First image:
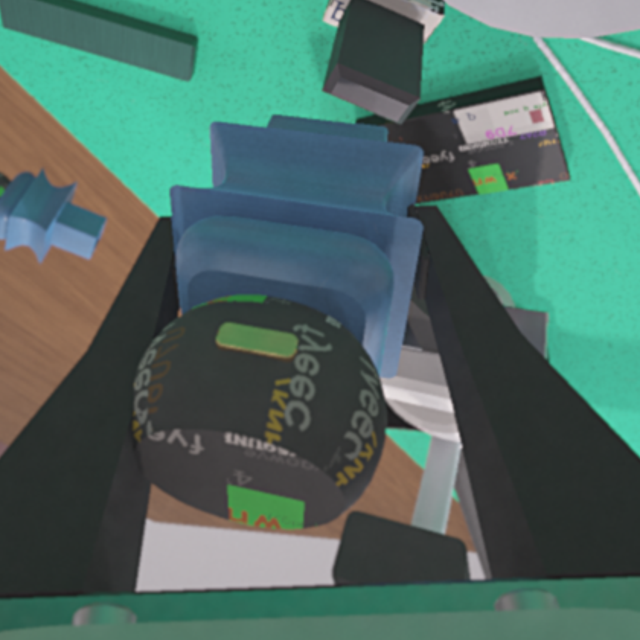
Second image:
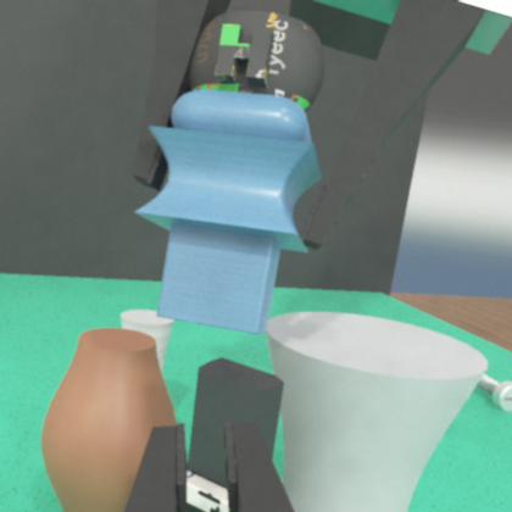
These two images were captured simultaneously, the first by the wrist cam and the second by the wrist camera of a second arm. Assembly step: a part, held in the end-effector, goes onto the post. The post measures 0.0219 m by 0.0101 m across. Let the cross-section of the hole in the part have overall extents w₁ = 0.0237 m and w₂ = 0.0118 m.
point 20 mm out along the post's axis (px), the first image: (360, 159)
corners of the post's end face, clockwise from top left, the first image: (340, 77), (408, 105), (397, 121), (330, 94)
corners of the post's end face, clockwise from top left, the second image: (209, 361), (221, 357), (275, 375), (263, 380)
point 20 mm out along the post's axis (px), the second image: (251, 297)
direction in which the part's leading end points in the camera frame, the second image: [-0.17, 0.99, 0.04]
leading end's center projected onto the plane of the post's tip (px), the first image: (334, 113)

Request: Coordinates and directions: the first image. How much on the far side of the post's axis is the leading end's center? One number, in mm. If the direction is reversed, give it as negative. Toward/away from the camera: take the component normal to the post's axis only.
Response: +6

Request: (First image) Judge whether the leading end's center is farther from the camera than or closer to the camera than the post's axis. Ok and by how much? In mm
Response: farther, 6 mm
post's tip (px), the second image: (241, 368)

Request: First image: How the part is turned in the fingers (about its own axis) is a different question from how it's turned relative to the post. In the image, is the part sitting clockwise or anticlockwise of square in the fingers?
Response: clockwise

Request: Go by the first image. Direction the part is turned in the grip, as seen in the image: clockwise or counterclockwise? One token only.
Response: clockwise
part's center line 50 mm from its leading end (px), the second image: (244, 136)
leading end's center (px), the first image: (326, 147)
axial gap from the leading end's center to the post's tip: 12 mm

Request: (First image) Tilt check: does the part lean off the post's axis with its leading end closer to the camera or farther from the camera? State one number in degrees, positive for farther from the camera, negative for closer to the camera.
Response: +14

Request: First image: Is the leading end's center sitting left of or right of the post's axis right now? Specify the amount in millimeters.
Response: left, 8 mm

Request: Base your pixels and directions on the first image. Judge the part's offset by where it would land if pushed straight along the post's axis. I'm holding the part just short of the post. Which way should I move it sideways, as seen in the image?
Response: Right.
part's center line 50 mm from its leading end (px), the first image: (283, 308)

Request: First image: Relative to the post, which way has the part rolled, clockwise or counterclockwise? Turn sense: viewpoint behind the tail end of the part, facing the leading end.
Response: counterclockwise

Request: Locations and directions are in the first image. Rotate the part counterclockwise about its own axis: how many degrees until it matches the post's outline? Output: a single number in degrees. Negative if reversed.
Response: -21
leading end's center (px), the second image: (212, 325)
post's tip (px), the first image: (369, 99)
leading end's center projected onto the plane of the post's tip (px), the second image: (206, 368)

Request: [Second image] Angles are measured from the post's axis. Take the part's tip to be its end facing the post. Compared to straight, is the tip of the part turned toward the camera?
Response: Yes

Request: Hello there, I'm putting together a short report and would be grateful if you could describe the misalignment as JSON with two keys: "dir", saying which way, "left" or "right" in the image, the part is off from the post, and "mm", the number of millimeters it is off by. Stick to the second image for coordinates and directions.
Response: {"dir": "left", "mm": 9}

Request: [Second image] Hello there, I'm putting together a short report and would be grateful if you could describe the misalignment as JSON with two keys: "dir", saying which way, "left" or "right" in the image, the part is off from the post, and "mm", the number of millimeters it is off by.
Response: {"dir": "left", "mm": 9}
